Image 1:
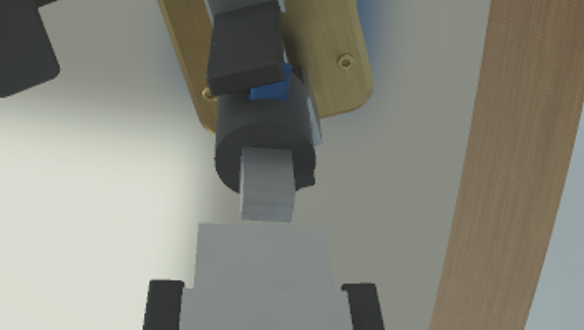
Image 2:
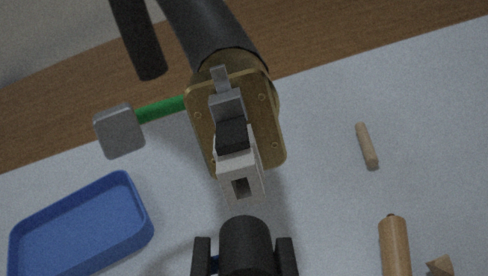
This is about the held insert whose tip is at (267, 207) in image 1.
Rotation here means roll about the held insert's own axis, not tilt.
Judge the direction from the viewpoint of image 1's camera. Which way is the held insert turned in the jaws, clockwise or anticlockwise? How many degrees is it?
21 degrees clockwise
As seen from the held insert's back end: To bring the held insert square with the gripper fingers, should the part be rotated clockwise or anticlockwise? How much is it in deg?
21 degrees clockwise
